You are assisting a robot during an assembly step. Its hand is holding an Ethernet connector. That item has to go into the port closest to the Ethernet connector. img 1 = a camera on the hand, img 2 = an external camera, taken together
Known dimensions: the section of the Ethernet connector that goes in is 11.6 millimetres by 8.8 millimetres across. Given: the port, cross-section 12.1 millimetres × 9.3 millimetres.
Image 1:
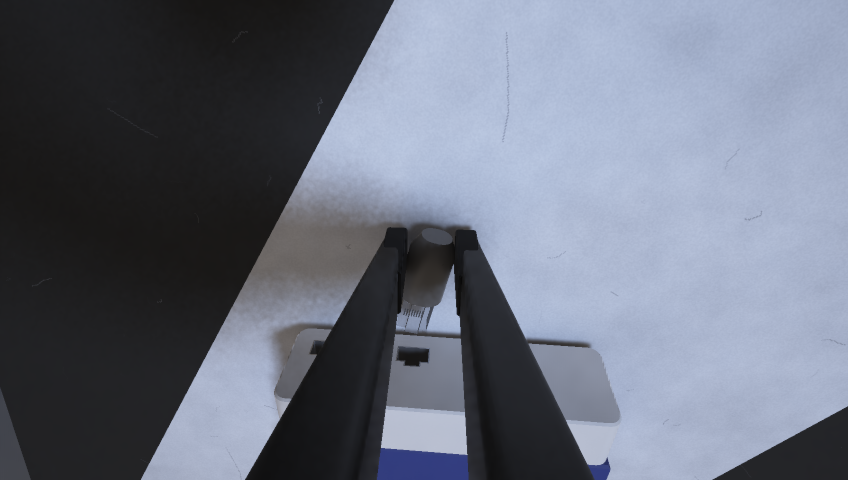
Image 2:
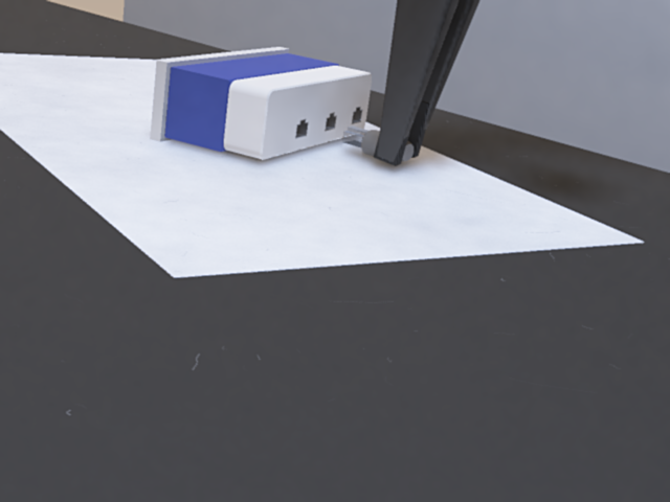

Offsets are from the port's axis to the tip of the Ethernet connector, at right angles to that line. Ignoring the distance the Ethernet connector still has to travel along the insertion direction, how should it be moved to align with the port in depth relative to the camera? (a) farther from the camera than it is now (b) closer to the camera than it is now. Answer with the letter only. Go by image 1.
b
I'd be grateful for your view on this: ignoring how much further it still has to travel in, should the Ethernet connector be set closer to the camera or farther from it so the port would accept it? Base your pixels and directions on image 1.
closer
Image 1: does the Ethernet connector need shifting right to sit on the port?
yes
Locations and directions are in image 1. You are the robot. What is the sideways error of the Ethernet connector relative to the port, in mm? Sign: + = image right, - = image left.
-0.8 mm
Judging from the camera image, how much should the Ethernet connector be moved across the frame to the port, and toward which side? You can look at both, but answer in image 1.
0.8 mm toward the right
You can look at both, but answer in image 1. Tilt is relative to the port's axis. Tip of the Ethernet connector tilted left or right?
Left
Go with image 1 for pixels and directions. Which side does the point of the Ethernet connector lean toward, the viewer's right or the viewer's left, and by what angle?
The viewer's left, 11°
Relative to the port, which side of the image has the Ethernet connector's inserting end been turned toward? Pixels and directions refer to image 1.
Left
